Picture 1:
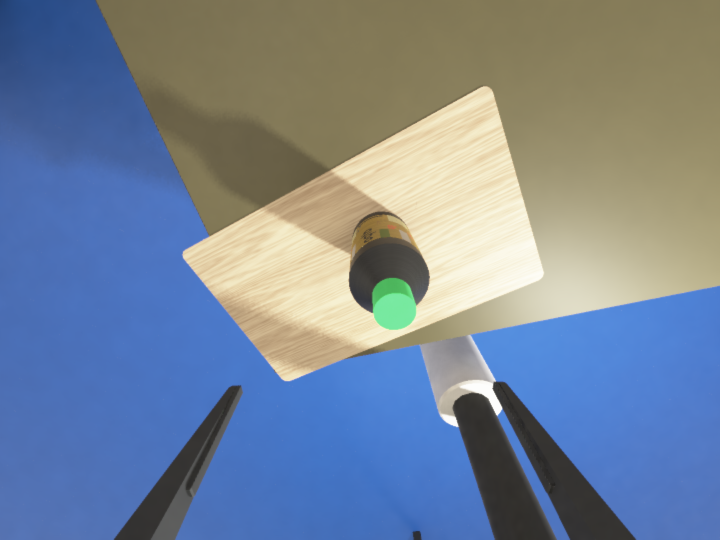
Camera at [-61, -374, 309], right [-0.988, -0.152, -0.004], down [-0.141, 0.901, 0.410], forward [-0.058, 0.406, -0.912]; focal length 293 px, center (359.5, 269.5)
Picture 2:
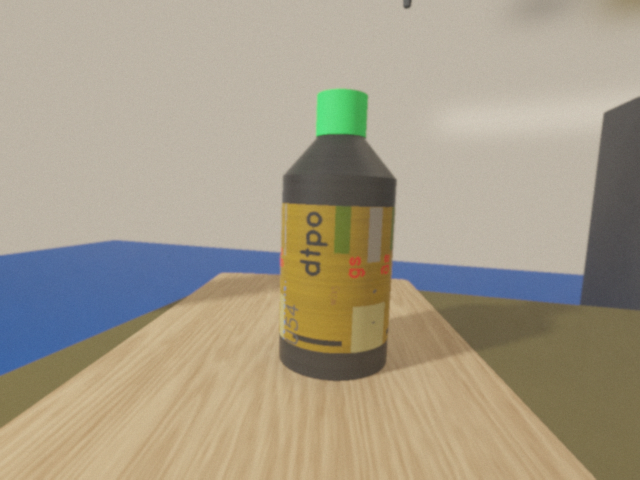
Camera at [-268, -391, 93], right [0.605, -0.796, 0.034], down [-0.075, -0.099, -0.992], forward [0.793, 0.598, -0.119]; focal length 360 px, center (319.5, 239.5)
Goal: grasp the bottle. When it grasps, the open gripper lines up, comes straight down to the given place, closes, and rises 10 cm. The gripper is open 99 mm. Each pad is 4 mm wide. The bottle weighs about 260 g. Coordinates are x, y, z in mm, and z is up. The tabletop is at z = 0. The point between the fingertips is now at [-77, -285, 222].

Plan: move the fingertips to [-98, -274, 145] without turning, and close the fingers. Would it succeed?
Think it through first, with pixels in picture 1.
Open fingertips: [318, 313] and [469, 310]
Their height above the table: 145 mm
Way in: clear.
The fingers overlap it by 3 mm from their tips.
Width at the pads: 27 mm
Once gripped, the pads press on it head-on.
Weight: about 260 g
Center of mass: [385, 260], 2 mm horizontally from the middle of where it's gripped
The pads can hold that.
Answer: Yes
